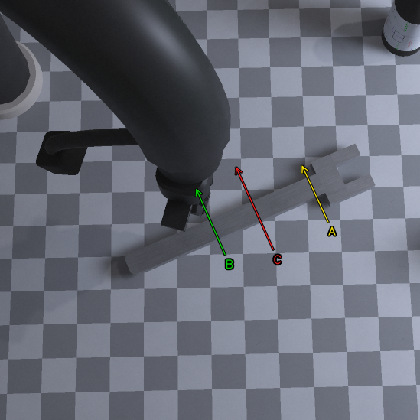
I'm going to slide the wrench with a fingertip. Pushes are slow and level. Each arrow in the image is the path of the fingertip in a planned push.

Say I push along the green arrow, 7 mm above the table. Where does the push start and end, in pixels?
From (225, 254) to (196, 189)

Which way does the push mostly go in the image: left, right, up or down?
up

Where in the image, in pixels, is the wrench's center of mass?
(258, 210)

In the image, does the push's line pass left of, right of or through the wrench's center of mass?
Left of it

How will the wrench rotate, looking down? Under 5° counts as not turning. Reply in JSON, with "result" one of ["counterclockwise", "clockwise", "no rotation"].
{"result": "clockwise"}
